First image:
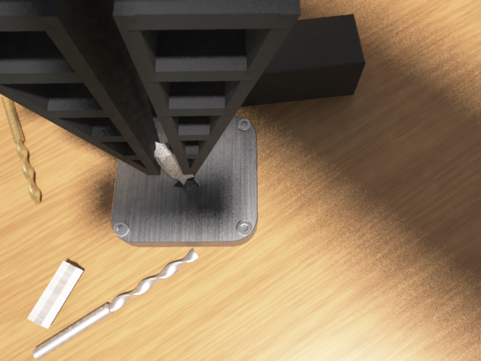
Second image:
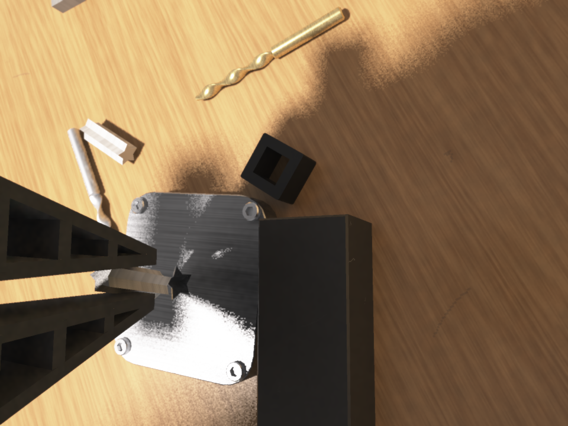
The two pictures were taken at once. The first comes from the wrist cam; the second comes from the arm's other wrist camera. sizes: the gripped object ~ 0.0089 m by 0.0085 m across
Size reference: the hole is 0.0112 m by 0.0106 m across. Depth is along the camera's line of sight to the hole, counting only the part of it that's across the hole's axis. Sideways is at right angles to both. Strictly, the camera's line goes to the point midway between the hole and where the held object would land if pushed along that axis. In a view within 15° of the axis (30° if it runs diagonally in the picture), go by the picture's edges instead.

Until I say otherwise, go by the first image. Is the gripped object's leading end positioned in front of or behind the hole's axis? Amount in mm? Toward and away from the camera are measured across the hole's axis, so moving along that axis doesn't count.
in front, 0.4 mm
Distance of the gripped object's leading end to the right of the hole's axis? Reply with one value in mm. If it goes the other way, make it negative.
0.4
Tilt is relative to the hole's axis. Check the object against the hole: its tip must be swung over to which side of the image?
Left
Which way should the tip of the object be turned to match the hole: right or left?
Left
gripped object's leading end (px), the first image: (183, 174)
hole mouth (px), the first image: (186, 181)
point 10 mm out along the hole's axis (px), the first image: (182, 172)
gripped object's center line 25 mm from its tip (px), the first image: (162, 150)
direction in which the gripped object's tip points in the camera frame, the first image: [0.17, 0.30, 0.94]
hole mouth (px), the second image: (178, 283)
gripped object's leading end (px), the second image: (160, 285)
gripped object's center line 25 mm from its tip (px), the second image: (101, 275)
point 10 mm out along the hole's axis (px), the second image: (159, 283)
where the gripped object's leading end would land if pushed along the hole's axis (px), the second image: (177, 284)
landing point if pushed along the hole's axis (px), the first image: (187, 181)
